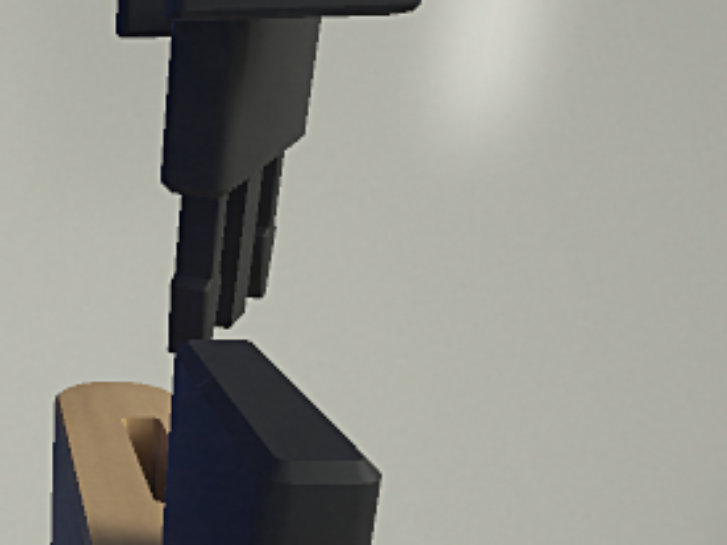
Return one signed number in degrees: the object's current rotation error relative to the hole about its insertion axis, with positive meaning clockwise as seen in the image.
30

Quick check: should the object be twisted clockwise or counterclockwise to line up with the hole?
counterclockwise

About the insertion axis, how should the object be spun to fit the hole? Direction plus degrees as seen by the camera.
CCW 30°

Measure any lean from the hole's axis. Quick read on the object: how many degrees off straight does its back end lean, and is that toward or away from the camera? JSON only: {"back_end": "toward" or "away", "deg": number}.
{"back_end": "toward", "deg": 9}

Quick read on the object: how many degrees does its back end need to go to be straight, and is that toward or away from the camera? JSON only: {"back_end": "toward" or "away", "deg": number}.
{"back_end": "away", "deg": 9}

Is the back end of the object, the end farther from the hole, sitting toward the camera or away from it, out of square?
Toward the camera

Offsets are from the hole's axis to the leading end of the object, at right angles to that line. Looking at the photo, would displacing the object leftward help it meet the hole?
Yes

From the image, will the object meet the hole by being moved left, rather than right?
Yes

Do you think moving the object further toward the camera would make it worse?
No
